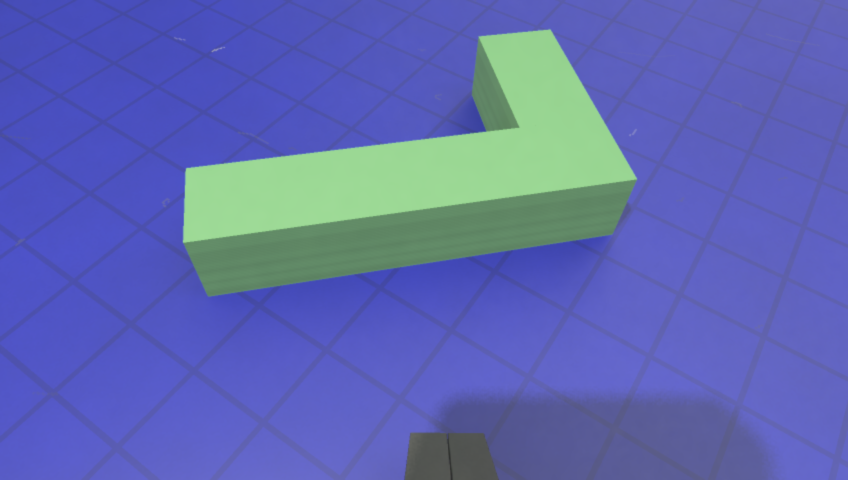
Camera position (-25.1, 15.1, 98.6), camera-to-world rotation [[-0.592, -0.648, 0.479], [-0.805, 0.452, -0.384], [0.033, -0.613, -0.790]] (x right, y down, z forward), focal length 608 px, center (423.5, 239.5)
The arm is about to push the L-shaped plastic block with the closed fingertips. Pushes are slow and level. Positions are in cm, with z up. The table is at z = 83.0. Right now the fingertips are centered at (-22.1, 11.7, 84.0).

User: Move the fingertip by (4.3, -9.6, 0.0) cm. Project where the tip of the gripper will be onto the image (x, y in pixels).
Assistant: (597, 190)

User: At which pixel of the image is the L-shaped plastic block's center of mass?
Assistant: (448, 173)

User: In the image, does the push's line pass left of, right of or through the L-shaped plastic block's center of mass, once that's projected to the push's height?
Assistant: Right of it

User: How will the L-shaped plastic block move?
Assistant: It slides, and turns counterclockwise by about 15° (seen from above).

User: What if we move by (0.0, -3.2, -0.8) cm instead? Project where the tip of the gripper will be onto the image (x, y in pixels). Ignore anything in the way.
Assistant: (539, 412)
